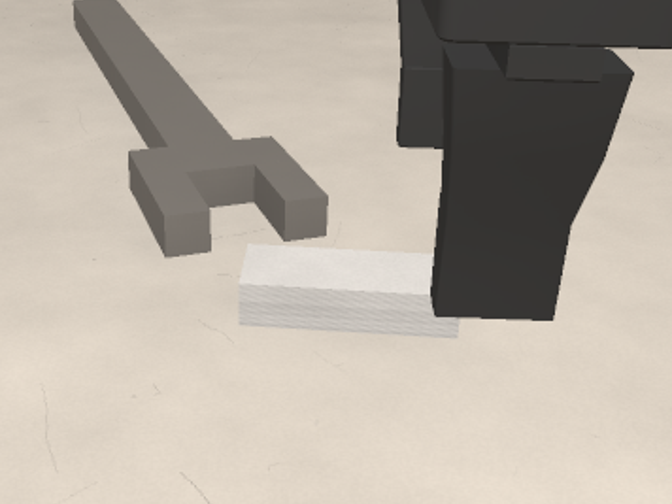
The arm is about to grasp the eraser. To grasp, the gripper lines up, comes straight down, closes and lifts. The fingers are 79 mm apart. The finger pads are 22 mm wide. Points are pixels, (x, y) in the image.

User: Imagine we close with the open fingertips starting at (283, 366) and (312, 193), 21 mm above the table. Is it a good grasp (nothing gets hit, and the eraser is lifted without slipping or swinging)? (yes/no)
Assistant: no
